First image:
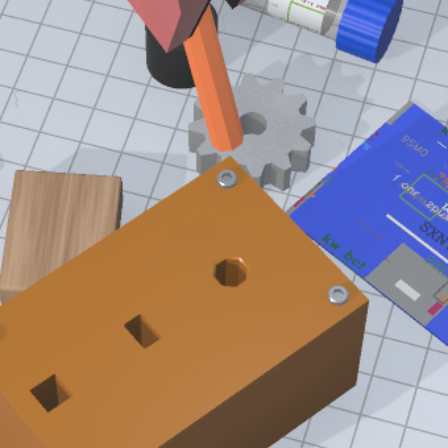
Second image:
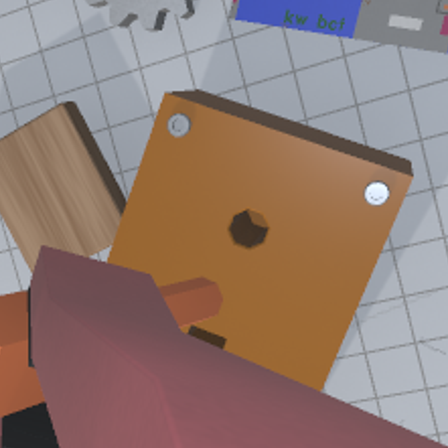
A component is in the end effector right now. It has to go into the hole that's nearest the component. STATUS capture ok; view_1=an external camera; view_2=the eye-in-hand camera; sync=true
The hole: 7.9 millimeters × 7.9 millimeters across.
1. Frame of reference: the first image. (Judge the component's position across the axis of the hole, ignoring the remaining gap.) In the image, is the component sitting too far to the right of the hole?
No
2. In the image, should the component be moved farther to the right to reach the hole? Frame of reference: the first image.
Yes
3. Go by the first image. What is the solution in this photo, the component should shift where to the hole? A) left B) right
B
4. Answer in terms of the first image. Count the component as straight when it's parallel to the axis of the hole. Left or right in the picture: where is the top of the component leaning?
Left
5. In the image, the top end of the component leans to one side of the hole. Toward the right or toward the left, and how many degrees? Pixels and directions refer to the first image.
Toward the left, 13°
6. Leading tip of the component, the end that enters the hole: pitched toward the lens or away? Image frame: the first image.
Toward the lens
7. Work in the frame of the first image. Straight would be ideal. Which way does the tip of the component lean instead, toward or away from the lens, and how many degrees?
Toward the lens, 11°
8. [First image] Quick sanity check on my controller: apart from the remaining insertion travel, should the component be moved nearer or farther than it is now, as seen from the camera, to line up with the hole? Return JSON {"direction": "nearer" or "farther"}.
{"direction": "farther"}
